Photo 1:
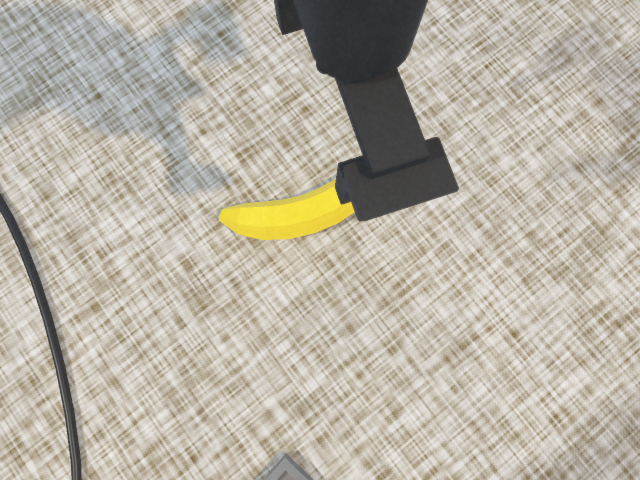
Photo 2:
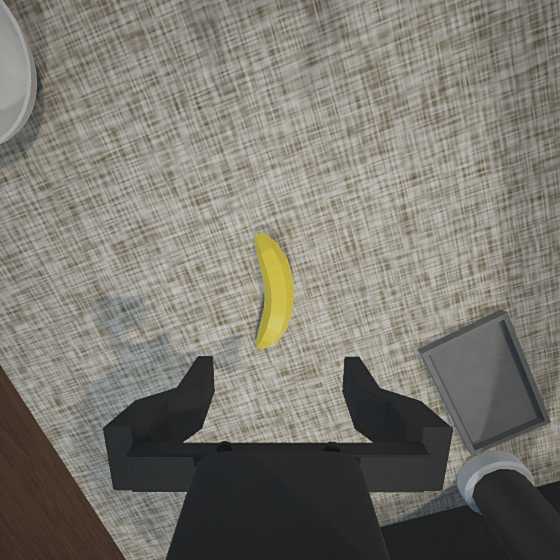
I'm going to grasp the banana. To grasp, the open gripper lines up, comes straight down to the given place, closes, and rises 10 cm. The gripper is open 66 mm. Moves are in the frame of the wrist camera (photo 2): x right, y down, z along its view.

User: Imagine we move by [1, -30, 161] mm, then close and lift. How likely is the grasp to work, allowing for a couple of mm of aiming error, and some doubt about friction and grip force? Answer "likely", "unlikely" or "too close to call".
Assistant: too close to call
